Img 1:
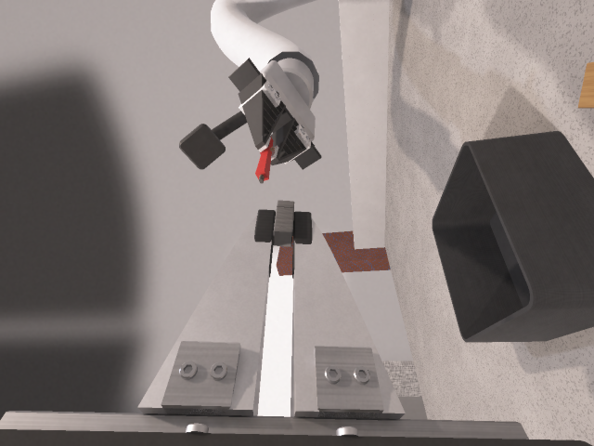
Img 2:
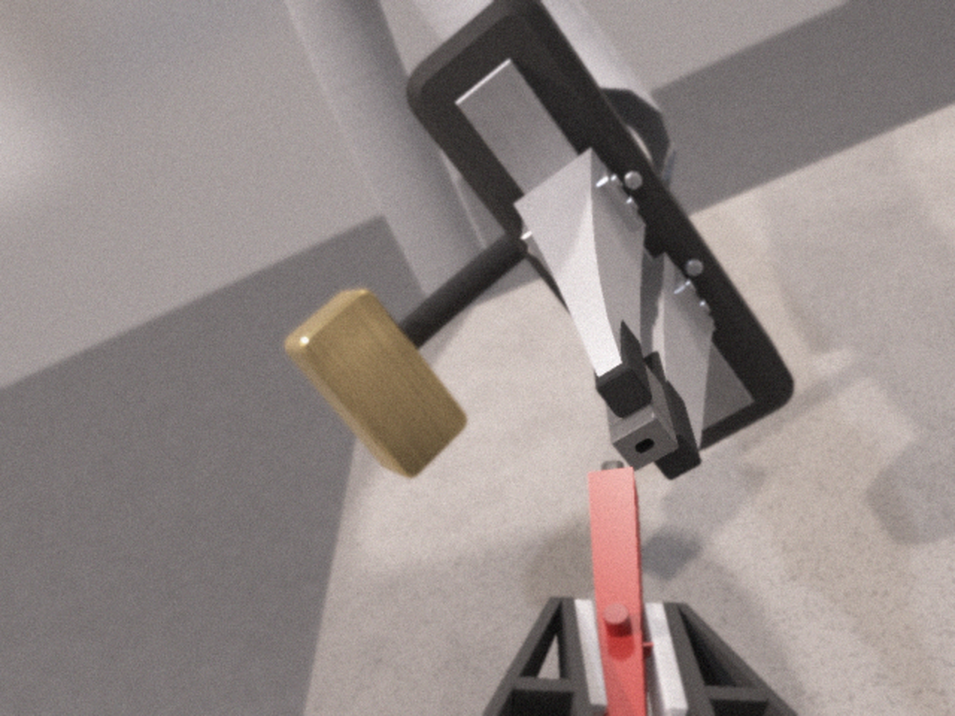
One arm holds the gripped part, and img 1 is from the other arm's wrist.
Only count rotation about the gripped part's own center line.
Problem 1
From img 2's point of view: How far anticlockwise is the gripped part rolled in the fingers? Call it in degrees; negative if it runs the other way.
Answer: 17
